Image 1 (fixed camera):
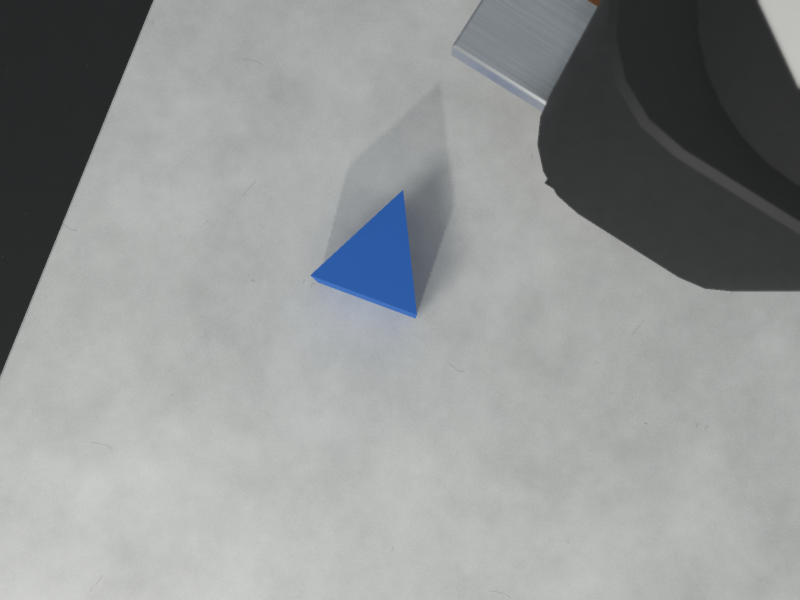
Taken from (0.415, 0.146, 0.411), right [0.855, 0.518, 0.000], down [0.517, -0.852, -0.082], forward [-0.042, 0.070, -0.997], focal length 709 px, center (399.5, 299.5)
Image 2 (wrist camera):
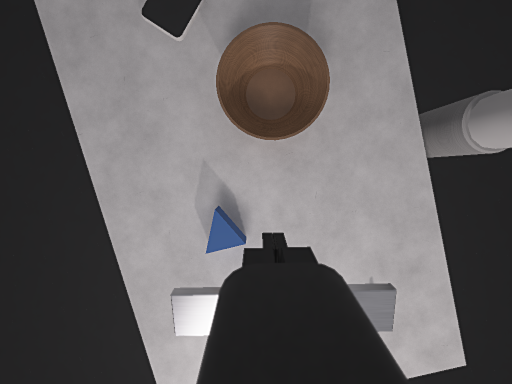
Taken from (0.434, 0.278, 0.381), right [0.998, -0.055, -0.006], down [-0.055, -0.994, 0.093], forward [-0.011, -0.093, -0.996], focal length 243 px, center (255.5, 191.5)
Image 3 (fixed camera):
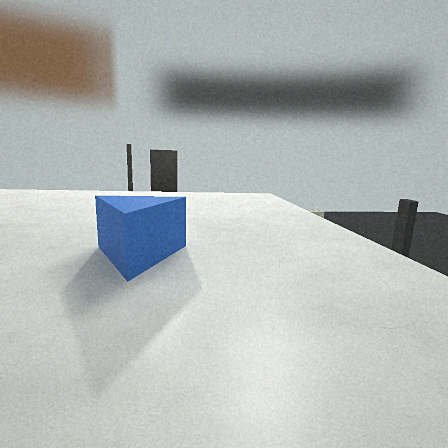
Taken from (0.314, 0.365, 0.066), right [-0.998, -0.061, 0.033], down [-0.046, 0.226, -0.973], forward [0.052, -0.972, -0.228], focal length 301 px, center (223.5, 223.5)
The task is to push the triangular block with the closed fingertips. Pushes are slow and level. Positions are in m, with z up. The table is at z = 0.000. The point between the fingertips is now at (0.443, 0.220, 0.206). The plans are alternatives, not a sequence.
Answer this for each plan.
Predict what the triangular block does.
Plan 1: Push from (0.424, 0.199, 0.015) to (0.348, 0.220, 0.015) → It slides, and turns counterclockwise by about 30° (seen from above).
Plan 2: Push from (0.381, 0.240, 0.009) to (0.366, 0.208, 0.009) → It slides, and turns counterclockwise by about 35° (seen from above).
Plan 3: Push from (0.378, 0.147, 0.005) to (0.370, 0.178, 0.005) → It slides, and turns clockwise by about 20° (seen from above).
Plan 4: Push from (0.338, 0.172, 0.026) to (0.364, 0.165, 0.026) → It slides, and turns counterclockwise by about 25° (seen from above).
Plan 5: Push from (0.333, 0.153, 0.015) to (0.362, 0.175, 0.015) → It slides, and turns counterclockwise by about 15° (seen from above).
